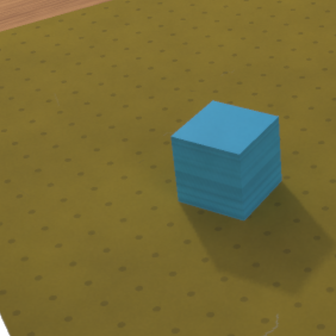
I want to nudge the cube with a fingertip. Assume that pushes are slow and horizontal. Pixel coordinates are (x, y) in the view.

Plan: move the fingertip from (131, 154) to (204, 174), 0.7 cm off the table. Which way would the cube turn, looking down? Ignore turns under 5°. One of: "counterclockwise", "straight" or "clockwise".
counterclockwise
